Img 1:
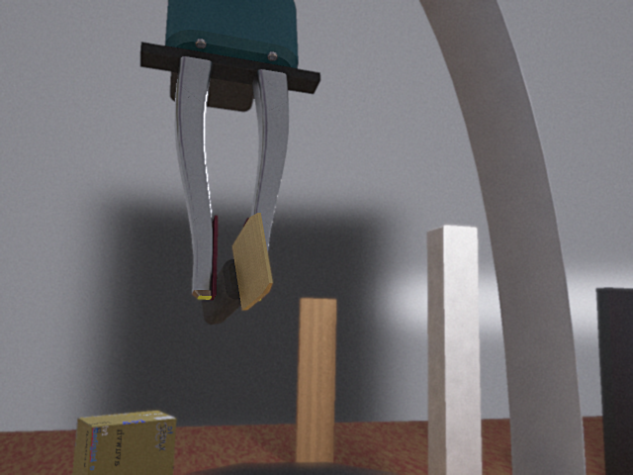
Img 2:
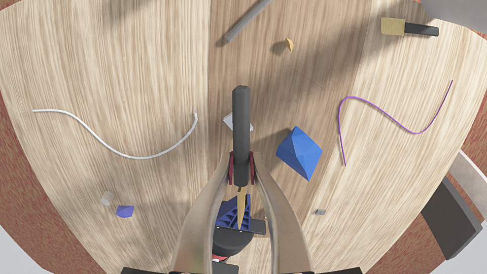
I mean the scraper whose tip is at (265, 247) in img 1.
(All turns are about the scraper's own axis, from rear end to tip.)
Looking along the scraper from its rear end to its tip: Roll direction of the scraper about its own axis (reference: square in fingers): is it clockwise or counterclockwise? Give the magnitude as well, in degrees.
9.9° clockwise
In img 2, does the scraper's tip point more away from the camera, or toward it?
away
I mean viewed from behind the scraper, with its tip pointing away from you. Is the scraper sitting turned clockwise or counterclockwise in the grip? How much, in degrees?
9.9° clockwise
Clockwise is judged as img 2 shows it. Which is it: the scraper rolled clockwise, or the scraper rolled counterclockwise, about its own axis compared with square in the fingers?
clockwise
